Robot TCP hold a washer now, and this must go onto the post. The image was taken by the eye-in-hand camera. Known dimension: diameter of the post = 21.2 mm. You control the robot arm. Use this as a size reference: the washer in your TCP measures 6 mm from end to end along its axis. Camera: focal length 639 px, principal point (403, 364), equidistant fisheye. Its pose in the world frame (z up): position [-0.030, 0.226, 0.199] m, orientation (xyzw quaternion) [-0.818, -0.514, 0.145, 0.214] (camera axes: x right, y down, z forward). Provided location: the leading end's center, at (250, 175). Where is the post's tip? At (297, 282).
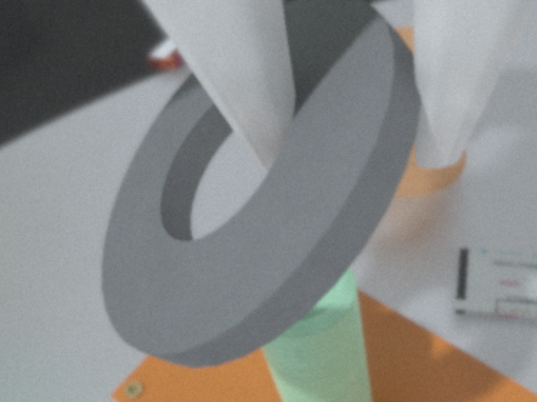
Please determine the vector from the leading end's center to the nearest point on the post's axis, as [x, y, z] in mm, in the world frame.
[-4.4, 3.5, 0.0]
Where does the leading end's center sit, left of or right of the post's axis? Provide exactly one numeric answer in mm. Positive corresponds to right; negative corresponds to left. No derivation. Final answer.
-2.9
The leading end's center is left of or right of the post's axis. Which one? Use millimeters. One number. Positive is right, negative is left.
-2.9
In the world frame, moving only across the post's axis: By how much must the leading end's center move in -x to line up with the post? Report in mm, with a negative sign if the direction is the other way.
4.4
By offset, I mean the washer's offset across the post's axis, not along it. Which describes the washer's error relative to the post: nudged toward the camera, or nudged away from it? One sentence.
It's nudged toward the camera.
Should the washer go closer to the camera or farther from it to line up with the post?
Farther
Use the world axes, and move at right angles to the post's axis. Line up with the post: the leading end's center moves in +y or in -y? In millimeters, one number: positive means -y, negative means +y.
-3.5
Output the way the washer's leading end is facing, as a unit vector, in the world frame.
[0.10, 0.54, -0.83]
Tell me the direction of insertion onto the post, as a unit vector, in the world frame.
[0.00, 0.00, -1.00]
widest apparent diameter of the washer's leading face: 400 px
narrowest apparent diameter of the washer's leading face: 215 px
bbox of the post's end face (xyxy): [252, 247, 344, 321]
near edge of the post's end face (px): (308, 319)
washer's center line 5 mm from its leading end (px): (225, 158)
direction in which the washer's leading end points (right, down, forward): [0.55, 0.29, 0.79]
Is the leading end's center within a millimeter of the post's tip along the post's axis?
no
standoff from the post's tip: 32.3 mm
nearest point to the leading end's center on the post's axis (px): (265, 149)
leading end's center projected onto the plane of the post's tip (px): (287, 307)
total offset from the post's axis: 5.6 mm
